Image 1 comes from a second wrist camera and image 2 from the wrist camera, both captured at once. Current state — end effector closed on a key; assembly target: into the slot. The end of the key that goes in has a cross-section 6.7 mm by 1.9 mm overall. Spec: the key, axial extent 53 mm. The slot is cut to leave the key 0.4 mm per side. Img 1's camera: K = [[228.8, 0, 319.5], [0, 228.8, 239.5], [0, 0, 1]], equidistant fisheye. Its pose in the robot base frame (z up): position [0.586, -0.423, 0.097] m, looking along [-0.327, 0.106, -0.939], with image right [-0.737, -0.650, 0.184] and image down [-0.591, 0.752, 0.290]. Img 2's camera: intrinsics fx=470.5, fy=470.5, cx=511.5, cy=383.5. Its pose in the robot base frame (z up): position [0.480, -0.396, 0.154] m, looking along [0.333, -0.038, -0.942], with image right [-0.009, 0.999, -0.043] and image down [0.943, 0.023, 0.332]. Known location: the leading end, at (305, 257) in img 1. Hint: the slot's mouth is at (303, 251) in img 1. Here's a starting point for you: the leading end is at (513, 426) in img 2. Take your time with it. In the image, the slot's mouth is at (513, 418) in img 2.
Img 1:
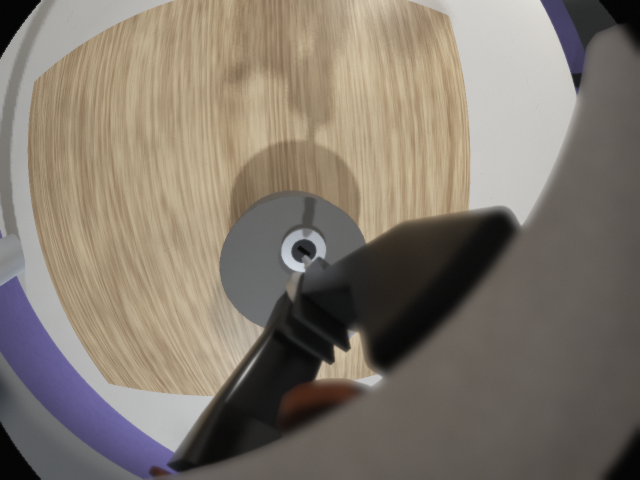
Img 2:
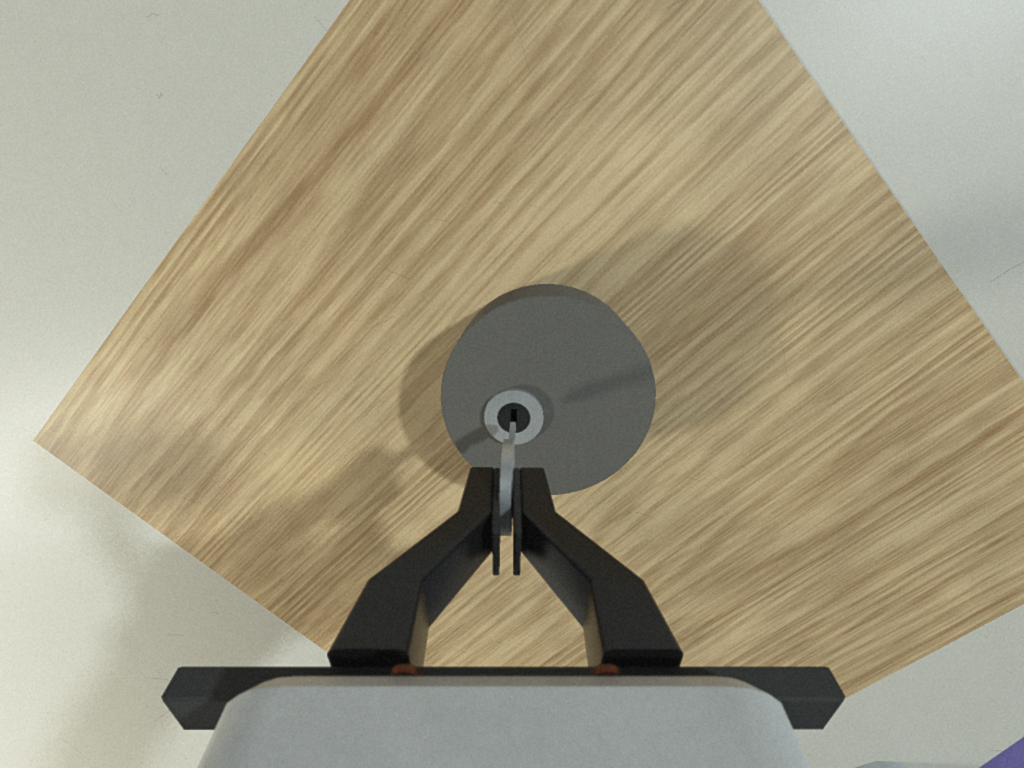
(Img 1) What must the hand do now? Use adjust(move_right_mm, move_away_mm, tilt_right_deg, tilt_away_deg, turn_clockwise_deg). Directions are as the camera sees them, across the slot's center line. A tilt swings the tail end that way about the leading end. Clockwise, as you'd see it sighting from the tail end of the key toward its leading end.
adjust(0.1, -0.1, 0, 0, 0)
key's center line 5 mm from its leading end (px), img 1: (307, 261)
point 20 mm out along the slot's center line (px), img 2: (511, 441)
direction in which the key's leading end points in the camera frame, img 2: [0.04, -0.33, 0.94]
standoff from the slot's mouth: 8 mm
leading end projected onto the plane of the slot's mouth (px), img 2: (514, 418)
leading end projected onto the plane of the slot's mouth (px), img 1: (303, 251)
